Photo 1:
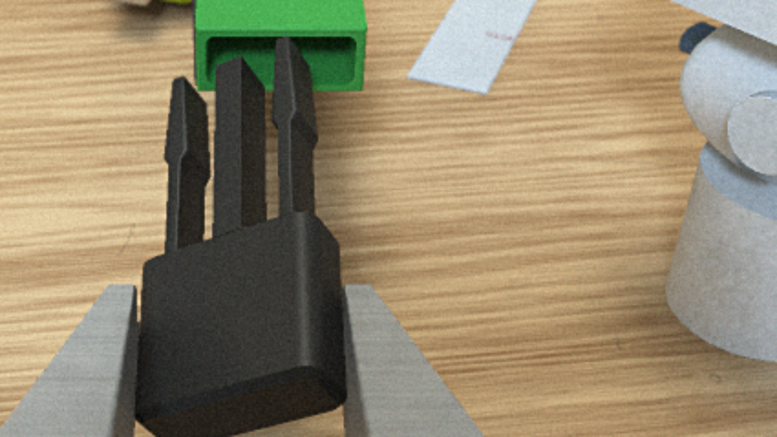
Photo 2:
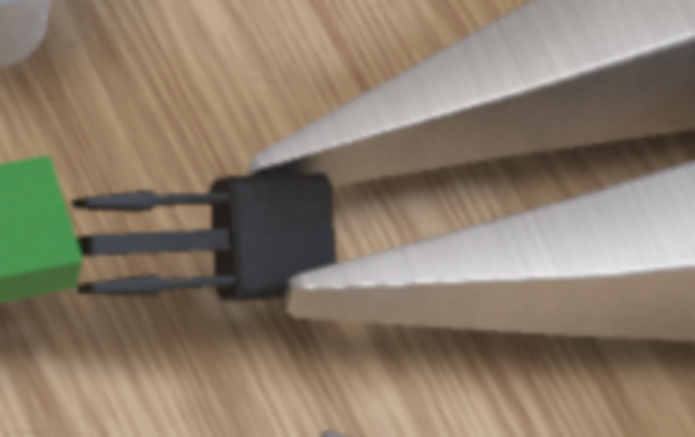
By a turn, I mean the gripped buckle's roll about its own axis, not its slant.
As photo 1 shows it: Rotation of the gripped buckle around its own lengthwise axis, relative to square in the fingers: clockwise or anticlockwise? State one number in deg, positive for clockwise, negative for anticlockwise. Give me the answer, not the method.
-28

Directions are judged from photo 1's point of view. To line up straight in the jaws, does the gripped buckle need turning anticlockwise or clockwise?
Clockwise

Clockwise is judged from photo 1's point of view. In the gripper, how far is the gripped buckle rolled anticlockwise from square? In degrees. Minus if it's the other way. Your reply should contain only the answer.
28
